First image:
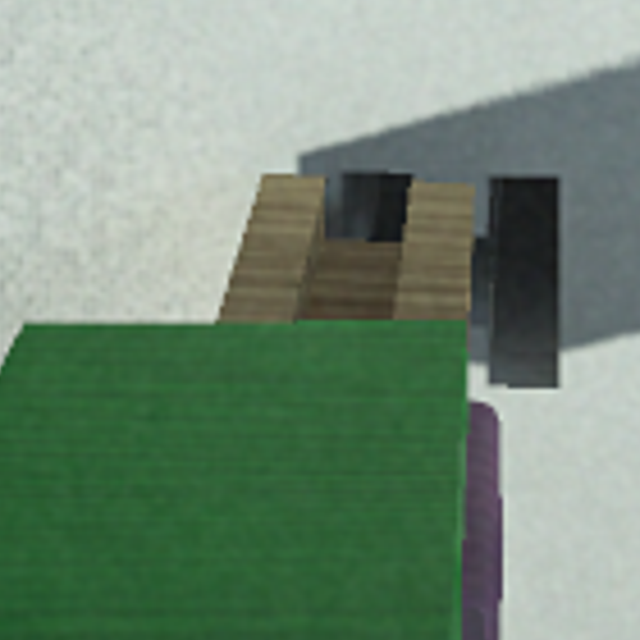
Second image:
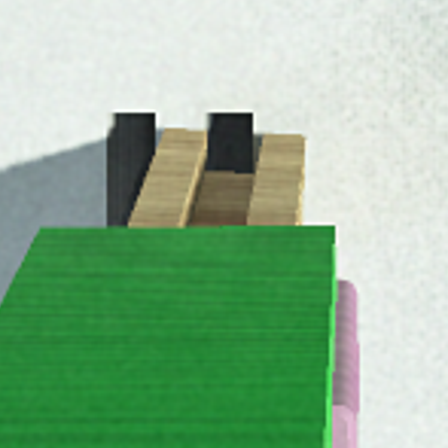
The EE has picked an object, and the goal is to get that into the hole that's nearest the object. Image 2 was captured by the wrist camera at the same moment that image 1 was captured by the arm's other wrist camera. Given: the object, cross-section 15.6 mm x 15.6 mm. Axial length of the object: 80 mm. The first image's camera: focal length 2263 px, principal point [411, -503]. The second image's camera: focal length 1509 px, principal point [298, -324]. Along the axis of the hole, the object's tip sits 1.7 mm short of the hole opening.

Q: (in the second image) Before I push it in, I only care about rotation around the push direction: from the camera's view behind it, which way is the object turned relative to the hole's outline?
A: Clockwise

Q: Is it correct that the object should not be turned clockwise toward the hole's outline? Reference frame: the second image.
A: Yes

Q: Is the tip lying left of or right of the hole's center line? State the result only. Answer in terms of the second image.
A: right

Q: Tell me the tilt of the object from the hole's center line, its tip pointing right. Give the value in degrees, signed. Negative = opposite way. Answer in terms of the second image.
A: 1

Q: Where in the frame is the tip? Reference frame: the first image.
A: [365, 278]

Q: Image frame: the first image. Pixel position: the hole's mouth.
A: [450, 280]

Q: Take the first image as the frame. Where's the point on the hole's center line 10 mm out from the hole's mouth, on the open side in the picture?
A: [442, 343]

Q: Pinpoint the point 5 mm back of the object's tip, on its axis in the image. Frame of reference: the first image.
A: [360, 306]

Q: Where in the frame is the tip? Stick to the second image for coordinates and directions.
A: [233, 198]

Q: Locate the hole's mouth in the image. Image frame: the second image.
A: [179, 185]

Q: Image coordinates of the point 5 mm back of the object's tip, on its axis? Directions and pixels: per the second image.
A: [229, 216]

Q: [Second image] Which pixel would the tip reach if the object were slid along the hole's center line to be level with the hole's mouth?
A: [234, 192]

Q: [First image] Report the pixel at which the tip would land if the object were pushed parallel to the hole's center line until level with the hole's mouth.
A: [367, 268]
